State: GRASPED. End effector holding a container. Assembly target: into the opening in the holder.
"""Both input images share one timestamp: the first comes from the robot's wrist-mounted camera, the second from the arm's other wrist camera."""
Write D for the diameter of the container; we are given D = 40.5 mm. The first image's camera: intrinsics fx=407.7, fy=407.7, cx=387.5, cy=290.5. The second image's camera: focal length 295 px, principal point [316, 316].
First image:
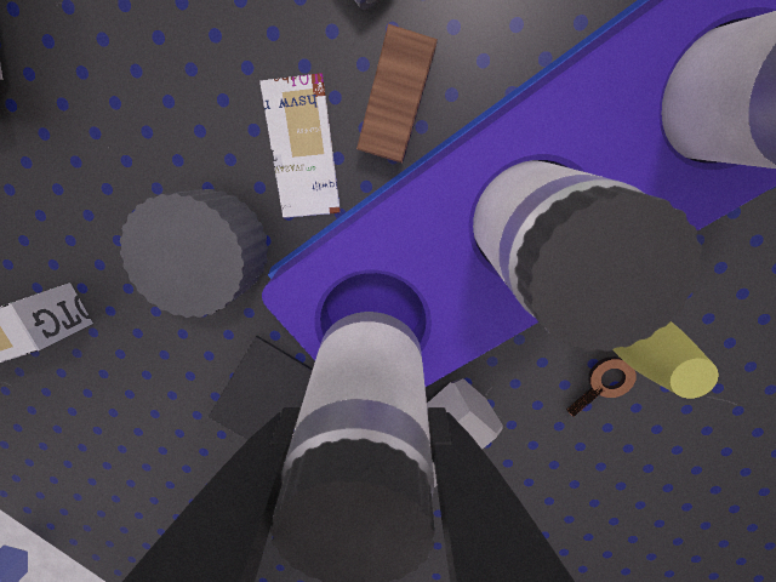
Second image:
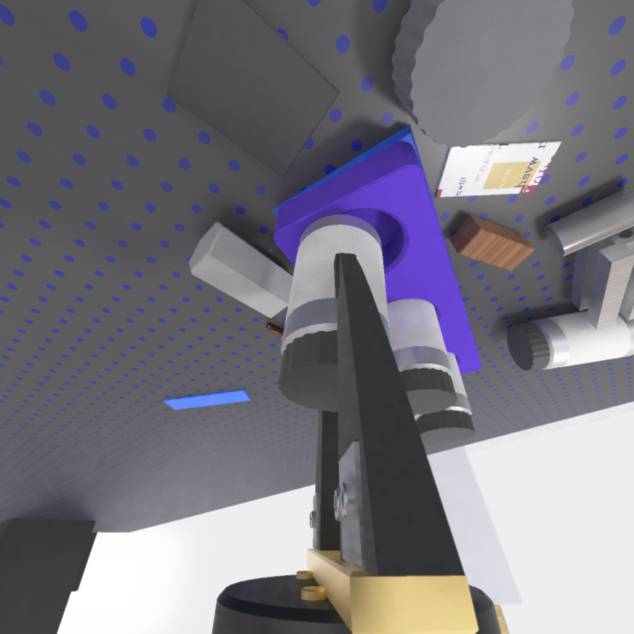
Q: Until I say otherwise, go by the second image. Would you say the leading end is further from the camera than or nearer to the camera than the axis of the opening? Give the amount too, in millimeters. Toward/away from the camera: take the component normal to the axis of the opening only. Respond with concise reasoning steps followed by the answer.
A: The second image: leading end at [339, 248], opening at [362, 248]
The first image: leading end at [370, 353], opening at [373, 325]
Let g be the gap along the axis, d the offset away from the second image's camera, and s the offset to the right in the second image
s ≈ -11.1 mm
In the second image it looks -1.6 mm out along the axis: 0.65 g + 0.76 d + 0.04 s = -1.6
In the first image it looks 0.1 mm across the axis (right is positive): 0.95 d - 0.32 s = 0.1
Solving: g = 2.5 mm, d = -3.6 mm
So: 3.6 mm nearer
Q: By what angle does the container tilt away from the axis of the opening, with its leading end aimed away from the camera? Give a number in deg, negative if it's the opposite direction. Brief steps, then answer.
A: If it were straight, the container would be seen about 40° from end-on
It's seen about 39° from end-on
Its rear end leans 40 - 39 = 1° nearer to the camera, so its leading end points further from the camera
So: +1
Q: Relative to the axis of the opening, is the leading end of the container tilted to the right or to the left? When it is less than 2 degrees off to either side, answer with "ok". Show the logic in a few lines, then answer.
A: Leading end at [339, 248]
50 mm back along its center line: [336, 329]
If it were straight, that would be at [342, 331]
The difference has a component of 5.8 px to the left
At about 2.53 px/mm, that's 5.8 / 2.53 = 2.3 mm
Its rear end leans asin(2.3 / 50) = 3° that way, so its leading end points to the right
So: right
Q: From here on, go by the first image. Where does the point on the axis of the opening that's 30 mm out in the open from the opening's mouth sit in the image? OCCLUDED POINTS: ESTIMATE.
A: [369, 366]
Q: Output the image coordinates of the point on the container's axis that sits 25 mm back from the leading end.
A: [366, 394]
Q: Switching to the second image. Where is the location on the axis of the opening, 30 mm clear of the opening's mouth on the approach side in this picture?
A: [366, 292]
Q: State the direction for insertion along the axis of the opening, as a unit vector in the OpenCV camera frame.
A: [0.02, -0.80, 0.60]
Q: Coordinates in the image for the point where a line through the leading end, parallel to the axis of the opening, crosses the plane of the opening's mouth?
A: [339, 245]
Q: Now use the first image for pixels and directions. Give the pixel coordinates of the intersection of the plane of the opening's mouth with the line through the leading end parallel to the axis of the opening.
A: [371, 350]
